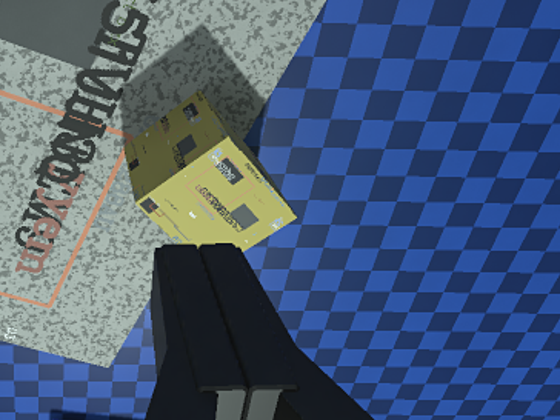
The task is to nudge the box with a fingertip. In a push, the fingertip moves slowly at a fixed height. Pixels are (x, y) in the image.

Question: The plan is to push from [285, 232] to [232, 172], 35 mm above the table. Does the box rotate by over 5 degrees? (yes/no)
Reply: yes
